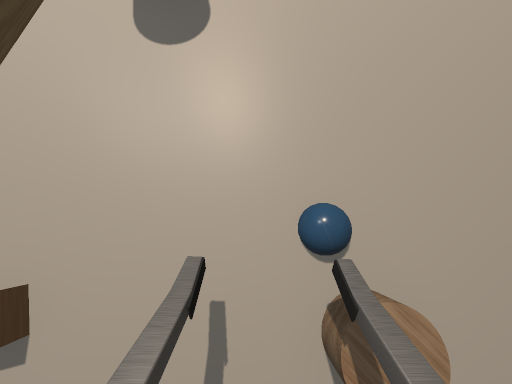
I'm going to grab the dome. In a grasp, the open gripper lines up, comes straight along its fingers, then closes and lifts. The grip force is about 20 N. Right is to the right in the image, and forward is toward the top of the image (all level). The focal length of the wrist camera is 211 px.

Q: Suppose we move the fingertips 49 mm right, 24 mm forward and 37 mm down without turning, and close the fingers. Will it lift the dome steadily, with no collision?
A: Yes

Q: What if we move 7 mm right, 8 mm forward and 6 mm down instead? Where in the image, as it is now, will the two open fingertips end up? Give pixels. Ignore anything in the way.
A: [218, 248] and [338, 251]

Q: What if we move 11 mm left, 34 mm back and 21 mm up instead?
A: [168, 342] and [331, 345]

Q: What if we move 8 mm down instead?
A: [207, 260] and [328, 263]

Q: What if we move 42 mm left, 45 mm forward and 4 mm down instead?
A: [146, 191] and [262, 194]

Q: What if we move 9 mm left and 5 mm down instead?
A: [192, 261] and [315, 263]

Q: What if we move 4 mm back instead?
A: [204, 269] and [333, 272]
